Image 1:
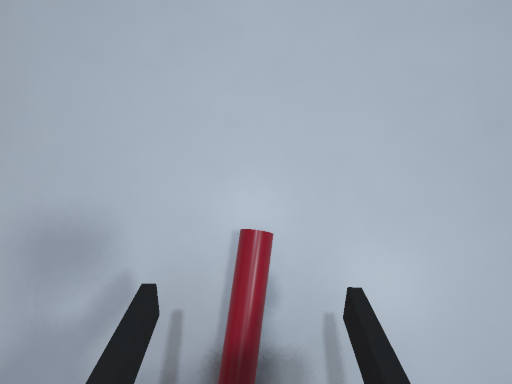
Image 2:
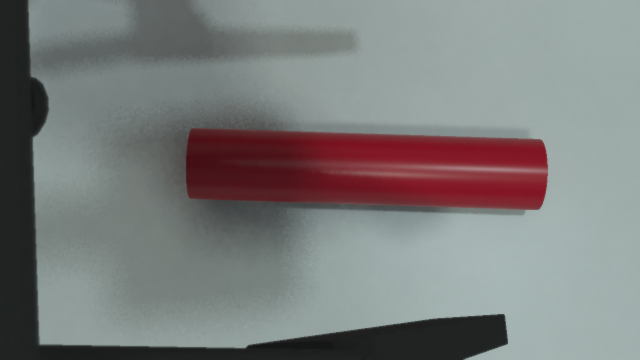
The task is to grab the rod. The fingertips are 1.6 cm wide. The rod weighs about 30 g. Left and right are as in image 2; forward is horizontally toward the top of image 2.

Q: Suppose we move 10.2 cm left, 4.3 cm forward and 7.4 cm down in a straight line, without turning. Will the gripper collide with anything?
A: Yes
